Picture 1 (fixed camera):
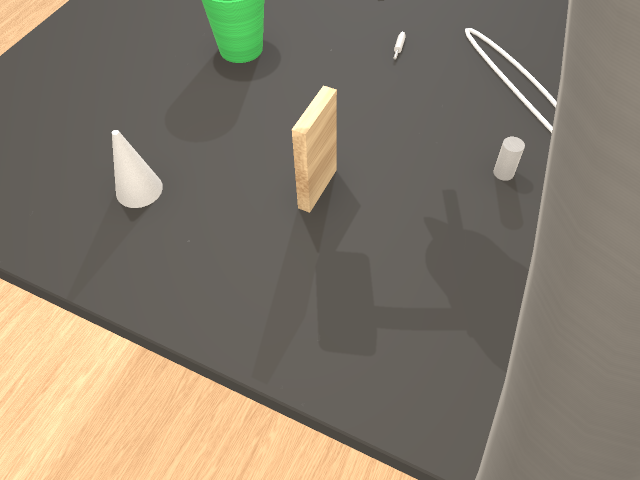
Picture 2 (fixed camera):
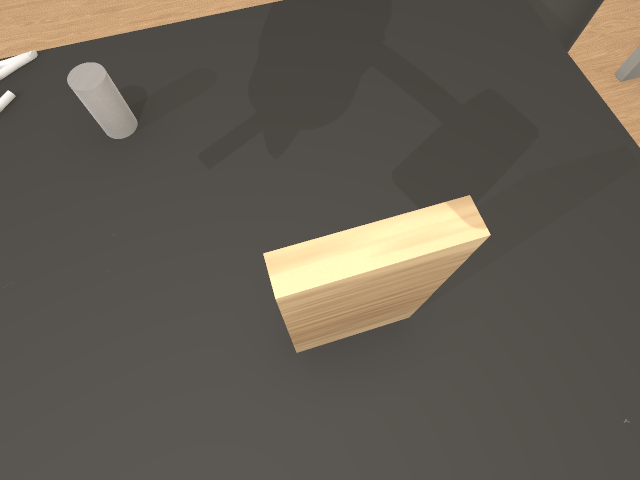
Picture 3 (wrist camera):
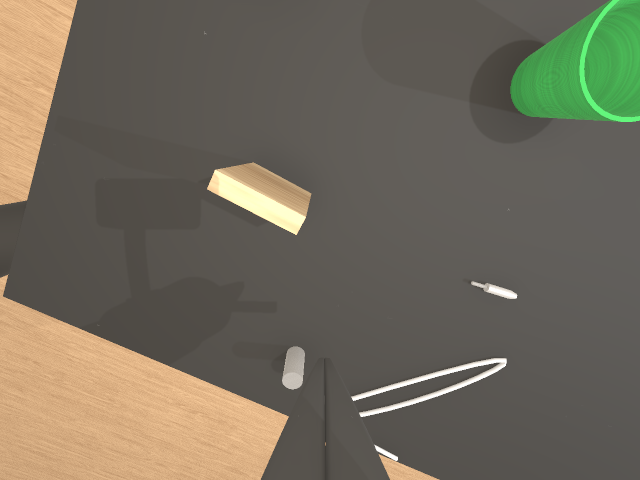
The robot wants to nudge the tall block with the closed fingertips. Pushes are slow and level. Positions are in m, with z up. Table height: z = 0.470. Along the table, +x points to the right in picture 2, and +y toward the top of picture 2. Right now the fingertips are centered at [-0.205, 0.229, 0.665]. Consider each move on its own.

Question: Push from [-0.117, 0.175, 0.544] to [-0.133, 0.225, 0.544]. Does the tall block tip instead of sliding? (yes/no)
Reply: yes

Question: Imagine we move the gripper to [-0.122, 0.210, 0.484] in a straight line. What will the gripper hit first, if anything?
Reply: The tall block

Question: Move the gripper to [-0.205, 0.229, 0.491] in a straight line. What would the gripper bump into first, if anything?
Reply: Nothing
